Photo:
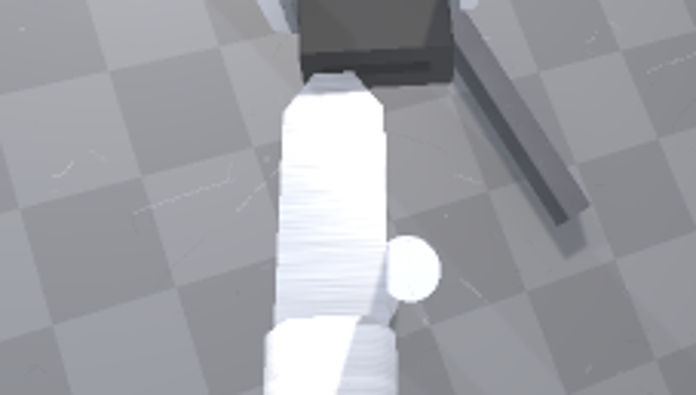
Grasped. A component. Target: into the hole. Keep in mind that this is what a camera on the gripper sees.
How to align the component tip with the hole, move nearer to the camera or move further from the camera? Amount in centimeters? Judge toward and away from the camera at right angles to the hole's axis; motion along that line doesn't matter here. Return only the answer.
0.1 cm nearer
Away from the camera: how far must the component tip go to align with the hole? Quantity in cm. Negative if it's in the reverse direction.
-0.1
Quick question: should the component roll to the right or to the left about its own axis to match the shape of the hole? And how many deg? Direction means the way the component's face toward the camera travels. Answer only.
0 degrees
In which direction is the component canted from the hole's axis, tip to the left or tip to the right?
right
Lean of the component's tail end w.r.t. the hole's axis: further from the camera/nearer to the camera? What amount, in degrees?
0 degrees
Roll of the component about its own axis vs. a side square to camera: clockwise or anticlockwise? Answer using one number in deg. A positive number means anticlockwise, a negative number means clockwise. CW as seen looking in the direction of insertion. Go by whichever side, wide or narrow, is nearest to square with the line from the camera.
5
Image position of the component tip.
(333, 74)
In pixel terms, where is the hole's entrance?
(377, 69)
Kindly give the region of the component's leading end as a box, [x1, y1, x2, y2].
[314, 72, 353, 75]
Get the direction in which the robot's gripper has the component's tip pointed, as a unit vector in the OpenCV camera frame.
[-0.03, -0.85, 0.53]
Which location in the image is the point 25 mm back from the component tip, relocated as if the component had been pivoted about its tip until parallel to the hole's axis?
(337, 202)
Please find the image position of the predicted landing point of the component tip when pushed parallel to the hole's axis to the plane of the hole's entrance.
(333, 72)
